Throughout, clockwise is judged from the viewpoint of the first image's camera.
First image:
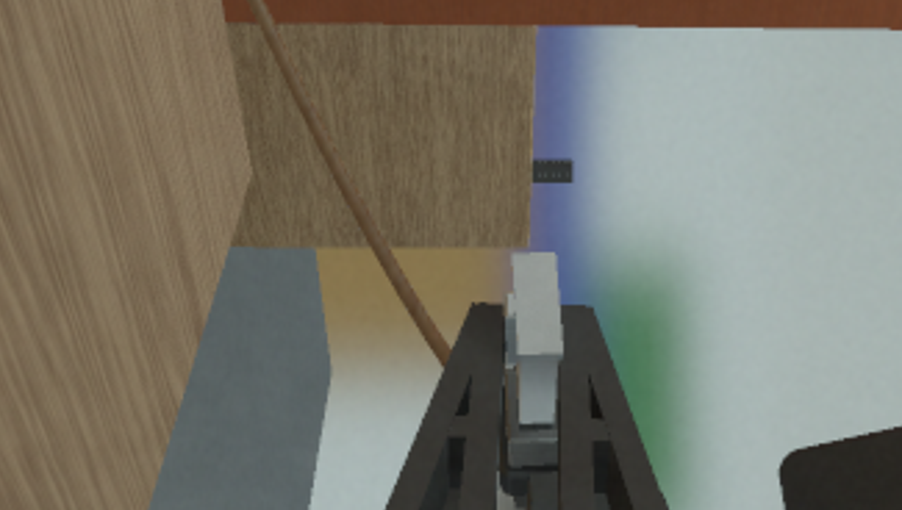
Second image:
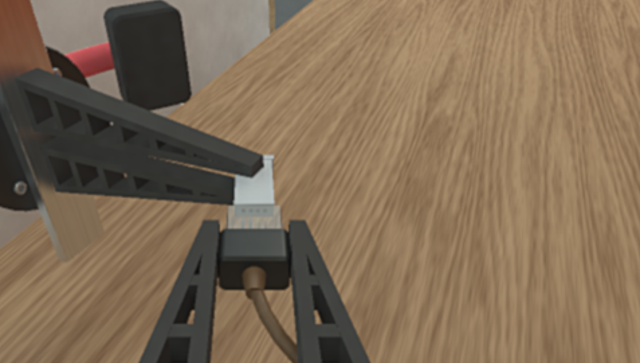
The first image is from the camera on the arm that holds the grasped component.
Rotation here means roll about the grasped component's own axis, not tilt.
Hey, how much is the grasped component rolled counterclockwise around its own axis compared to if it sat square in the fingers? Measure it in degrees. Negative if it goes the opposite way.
+4.8
